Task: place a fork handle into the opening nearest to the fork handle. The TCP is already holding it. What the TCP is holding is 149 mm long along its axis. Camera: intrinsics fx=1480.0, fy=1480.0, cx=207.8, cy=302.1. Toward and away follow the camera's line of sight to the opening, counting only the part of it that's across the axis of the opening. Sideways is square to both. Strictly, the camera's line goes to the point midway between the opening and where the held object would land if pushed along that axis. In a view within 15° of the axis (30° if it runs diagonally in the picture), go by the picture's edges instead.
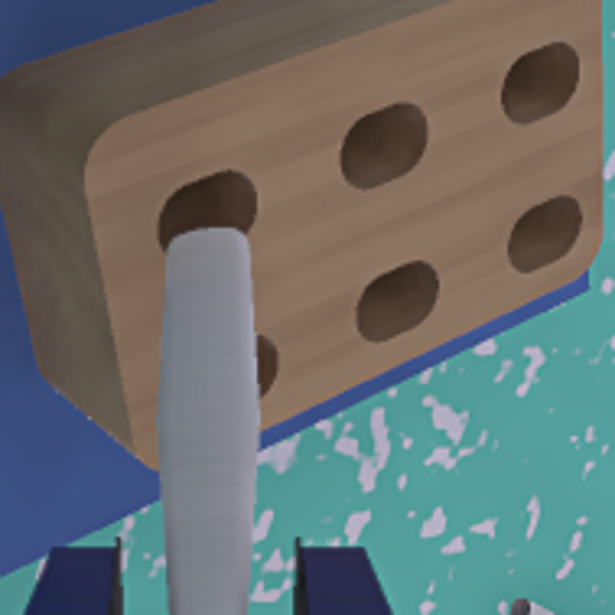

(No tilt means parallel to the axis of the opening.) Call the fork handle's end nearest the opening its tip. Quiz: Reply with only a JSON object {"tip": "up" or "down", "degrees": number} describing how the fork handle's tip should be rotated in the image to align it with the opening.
{"tip": "down", "degrees": 20}

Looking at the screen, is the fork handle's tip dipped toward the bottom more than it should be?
No

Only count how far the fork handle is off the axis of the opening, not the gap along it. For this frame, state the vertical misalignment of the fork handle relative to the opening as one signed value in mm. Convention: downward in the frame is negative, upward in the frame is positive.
-3 mm

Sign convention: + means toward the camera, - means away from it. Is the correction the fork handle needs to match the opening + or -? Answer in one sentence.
The correction is -.

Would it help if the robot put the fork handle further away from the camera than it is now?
Yes

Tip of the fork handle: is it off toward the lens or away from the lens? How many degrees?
Away from the lens, 26°
